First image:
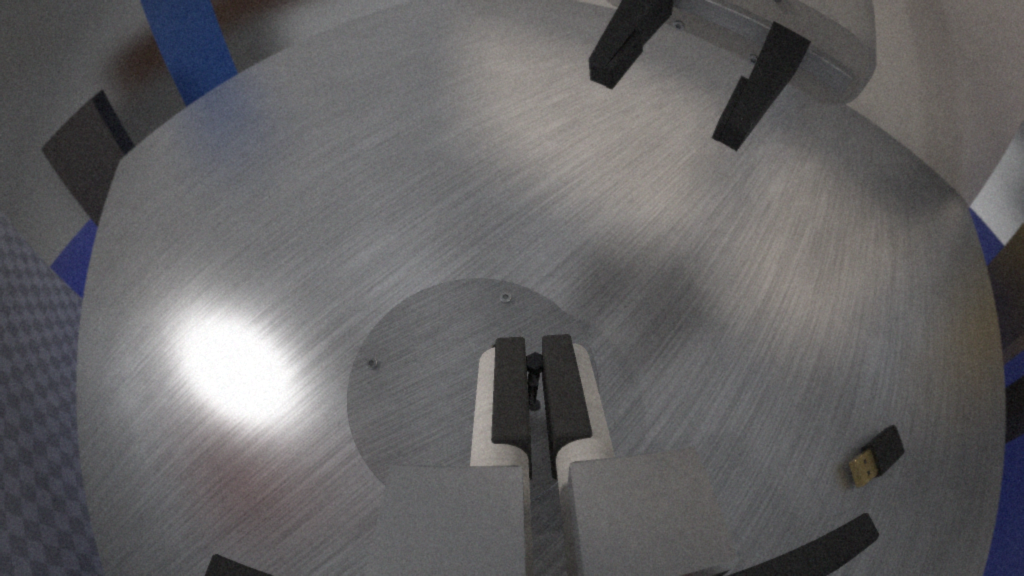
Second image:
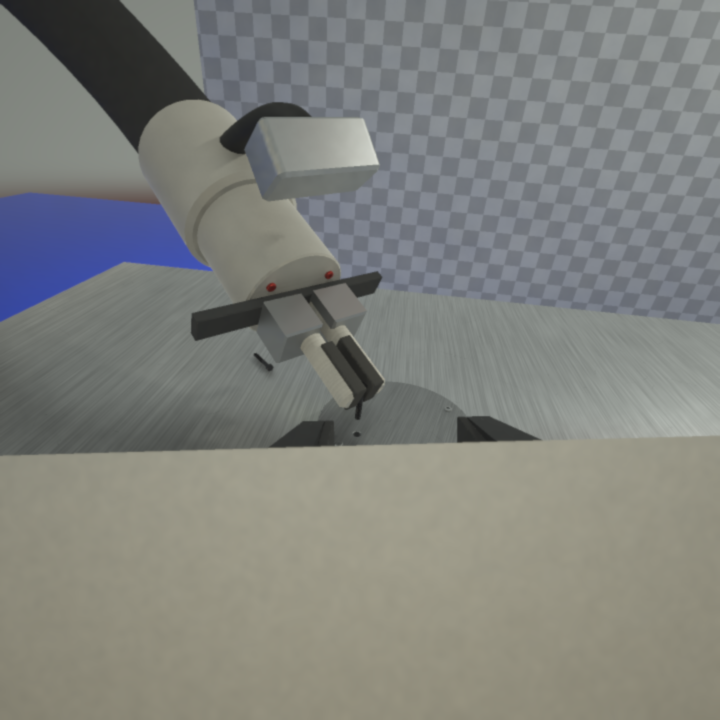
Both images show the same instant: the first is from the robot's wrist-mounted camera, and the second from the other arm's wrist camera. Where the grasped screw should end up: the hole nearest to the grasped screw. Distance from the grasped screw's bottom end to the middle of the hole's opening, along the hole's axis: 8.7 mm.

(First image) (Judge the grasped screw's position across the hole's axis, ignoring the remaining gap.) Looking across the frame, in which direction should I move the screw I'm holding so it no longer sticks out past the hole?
To the right.
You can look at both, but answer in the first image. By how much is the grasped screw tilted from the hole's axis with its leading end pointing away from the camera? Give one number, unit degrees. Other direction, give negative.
-7
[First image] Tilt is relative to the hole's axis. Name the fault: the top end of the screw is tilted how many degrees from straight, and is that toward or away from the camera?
7 degrees away from the camera
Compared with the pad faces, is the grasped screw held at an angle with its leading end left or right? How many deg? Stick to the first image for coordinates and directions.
Left, 3°
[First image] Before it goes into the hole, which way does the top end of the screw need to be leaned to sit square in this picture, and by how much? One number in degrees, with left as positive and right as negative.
3°
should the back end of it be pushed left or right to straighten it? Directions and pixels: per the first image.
left
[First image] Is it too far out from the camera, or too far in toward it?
Too far in toward the camera, 1.7 mm.
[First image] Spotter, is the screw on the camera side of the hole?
Yes
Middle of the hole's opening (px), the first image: [534, 404]
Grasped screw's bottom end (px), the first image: [530, 401]
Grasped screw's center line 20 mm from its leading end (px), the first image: [535, 365]
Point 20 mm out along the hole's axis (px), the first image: [534, 381]
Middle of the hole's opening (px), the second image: [356, 433]
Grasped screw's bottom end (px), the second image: [357, 418]
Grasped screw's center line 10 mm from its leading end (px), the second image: [359, 403]
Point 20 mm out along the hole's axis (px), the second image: [359, 402]
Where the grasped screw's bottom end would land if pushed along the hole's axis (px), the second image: [356, 431]
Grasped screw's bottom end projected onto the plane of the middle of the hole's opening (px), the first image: [530, 409]
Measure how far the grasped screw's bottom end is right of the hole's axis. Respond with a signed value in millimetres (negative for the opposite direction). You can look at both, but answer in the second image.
-0.2
